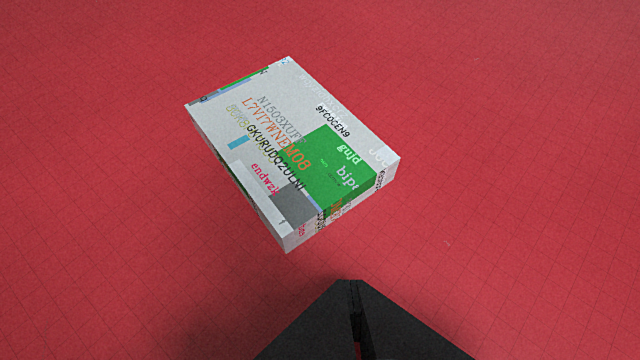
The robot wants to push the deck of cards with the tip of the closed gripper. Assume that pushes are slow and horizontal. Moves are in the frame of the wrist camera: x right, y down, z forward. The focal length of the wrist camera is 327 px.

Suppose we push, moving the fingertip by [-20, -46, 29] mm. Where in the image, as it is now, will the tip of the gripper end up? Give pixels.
[302, 175]

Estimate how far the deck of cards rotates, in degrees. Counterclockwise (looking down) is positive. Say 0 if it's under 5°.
0

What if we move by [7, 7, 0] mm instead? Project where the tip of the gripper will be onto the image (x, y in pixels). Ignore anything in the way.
[368, 310]
